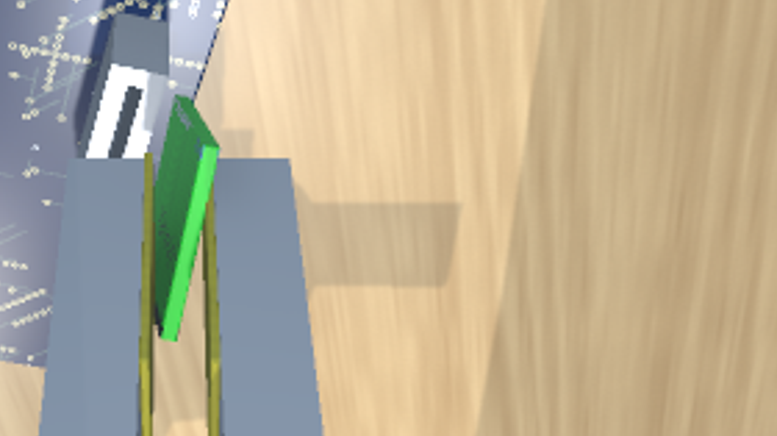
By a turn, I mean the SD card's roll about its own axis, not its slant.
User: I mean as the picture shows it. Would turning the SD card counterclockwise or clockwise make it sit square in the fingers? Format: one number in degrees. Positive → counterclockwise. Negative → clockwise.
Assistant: +13

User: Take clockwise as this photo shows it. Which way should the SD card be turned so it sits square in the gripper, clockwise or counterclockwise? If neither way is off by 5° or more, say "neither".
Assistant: counterclockwise

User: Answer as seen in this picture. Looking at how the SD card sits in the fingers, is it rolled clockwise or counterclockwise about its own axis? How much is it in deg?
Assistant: clockwise, 13°
